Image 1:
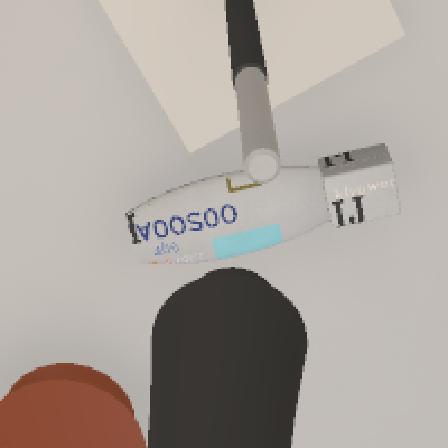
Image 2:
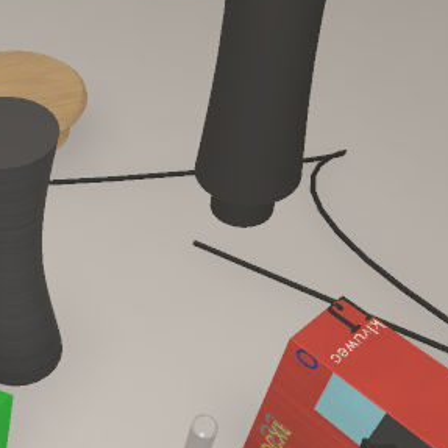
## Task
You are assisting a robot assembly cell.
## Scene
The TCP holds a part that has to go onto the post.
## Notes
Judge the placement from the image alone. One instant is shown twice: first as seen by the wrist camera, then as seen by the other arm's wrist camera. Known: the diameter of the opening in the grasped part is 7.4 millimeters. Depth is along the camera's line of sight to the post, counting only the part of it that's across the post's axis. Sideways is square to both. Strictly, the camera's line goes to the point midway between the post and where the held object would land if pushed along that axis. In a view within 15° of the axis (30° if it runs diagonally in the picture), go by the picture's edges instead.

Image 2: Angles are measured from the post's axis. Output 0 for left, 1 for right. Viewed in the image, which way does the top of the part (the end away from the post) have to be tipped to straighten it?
1
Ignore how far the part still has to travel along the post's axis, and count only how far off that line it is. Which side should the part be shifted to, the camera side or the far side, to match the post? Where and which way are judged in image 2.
The camera side, 8.1 mm.
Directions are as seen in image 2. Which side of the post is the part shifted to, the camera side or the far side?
The far side, 8.1 mm.
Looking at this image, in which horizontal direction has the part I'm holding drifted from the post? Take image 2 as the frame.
To the left.
